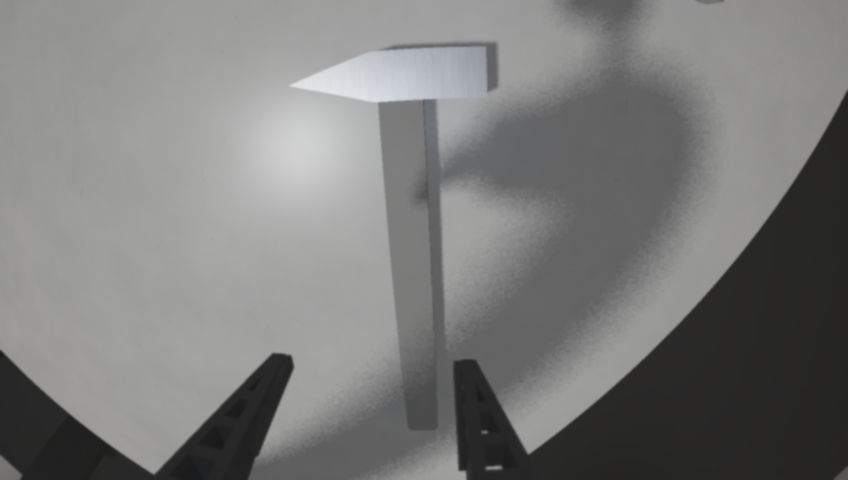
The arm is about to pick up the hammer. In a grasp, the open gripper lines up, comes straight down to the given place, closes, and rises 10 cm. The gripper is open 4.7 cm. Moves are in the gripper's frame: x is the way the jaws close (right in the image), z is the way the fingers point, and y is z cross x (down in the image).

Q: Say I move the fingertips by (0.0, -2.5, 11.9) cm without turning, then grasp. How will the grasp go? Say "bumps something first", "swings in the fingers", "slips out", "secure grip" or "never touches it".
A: secure grip

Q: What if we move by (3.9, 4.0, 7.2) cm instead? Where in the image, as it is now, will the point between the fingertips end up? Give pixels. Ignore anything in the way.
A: (476, 331)

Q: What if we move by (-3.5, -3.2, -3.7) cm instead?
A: (162, 344)

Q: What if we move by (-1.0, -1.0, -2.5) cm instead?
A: (310, 399)

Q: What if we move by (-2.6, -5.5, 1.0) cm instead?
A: (268, 168)

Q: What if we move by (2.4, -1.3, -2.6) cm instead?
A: (460, 396)

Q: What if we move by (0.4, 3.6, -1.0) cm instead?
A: (389, 465)

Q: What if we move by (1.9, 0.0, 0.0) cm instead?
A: (436, 366)

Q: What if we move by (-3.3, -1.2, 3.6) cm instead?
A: (291, 270)
